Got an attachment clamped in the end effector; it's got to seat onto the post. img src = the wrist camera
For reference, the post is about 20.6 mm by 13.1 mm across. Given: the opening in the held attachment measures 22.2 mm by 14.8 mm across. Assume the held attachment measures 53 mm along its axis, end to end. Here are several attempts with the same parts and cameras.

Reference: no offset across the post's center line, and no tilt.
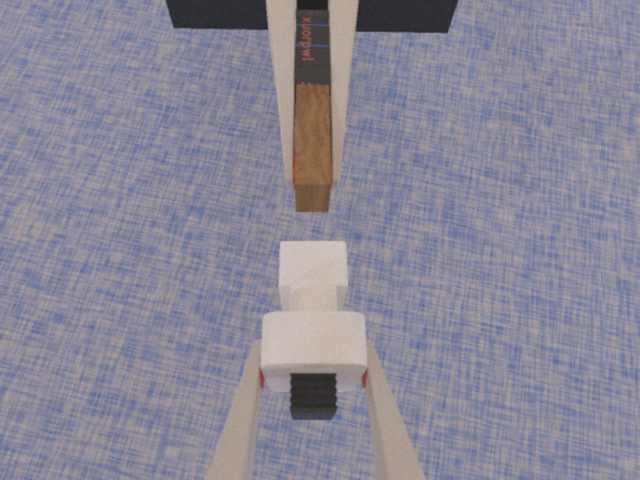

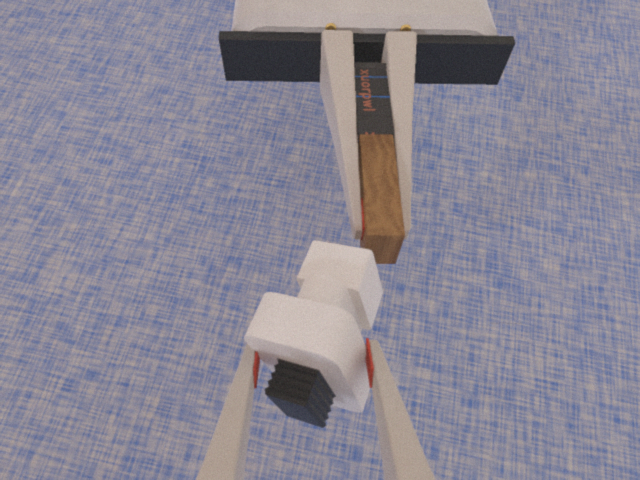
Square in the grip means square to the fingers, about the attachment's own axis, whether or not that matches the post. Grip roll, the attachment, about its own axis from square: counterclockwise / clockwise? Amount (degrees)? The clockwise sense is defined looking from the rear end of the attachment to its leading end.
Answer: counterclockwise, 15.9°
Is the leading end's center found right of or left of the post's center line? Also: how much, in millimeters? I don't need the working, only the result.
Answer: left, 12.3 mm
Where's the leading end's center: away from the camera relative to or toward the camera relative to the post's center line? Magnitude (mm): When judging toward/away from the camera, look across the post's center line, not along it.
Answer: away, 0.3 mm
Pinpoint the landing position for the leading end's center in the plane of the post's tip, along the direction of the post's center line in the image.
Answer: [348, 253]
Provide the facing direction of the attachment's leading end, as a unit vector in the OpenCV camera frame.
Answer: [0.34, -0.80, 0.49]
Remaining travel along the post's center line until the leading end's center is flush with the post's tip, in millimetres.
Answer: 6.0 mm

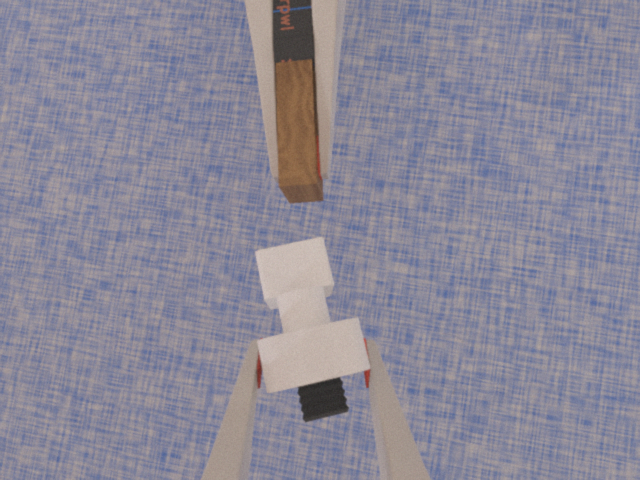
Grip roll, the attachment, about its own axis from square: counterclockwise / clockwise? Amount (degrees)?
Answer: 0.0°
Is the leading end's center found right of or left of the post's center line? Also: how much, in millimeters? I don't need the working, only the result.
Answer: left, 4.8 mm
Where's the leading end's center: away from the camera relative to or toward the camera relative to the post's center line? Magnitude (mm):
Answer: toward, 3.7 mm
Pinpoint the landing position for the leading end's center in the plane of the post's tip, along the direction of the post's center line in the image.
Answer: [288, 191]
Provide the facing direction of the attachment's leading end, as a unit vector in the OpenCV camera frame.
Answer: [-0.22, -0.95, 0.24]
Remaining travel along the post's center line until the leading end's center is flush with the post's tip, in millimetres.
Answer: 22.5 mm

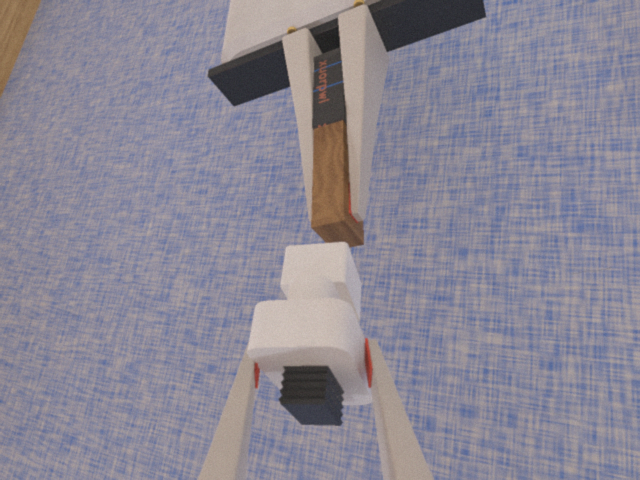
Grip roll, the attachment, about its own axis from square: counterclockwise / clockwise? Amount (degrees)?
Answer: counterclockwise, 15.4°
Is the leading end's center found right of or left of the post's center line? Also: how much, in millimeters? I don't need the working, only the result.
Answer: left, 4.8 mm
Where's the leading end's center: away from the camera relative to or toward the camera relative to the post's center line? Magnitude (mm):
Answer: toward, 1.4 mm
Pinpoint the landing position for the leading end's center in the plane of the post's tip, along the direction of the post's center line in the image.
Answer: [325, 234]
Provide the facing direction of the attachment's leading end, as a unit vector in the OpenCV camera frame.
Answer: [0.08, -0.82, 0.57]
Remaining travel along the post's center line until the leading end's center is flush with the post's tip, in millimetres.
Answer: 13.1 mm

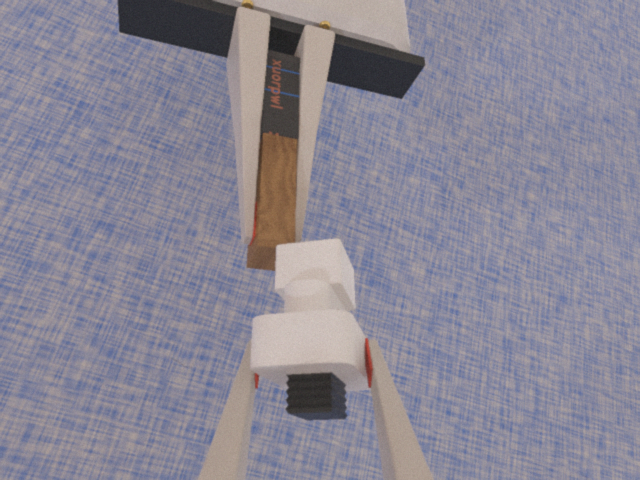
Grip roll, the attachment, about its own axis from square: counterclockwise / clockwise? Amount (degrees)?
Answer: counterclockwise, 14.7°
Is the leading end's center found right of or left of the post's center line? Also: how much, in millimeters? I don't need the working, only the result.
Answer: right, 17.0 mm
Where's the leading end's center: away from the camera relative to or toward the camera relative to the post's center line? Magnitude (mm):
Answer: toward, 1.8 mm
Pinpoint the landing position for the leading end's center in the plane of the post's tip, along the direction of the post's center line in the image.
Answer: [317, 258]
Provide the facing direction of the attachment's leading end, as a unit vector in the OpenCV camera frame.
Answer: [-0.01, -0.90, 0.43]
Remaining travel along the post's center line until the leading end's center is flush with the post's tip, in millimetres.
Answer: 0.1 mm
